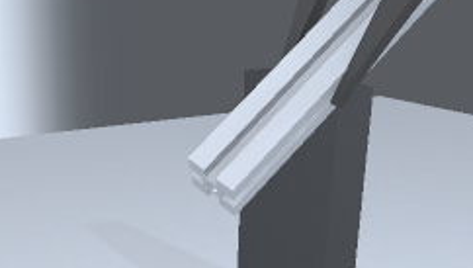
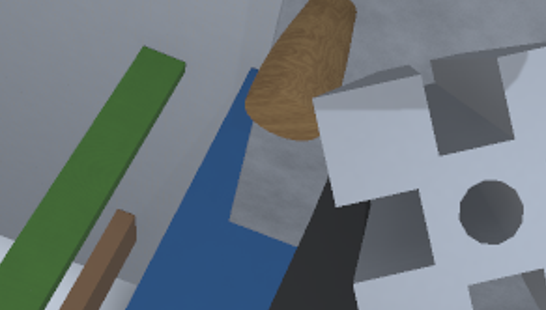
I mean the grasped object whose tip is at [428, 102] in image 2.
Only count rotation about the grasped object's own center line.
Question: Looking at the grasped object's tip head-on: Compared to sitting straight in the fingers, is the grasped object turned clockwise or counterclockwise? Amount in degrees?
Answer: 11.2 degrees clockwise

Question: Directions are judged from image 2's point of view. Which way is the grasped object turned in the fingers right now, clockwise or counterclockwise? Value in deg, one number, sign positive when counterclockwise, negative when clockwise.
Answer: 11.2

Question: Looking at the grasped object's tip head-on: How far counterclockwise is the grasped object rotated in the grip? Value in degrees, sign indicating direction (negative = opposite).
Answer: -11.2
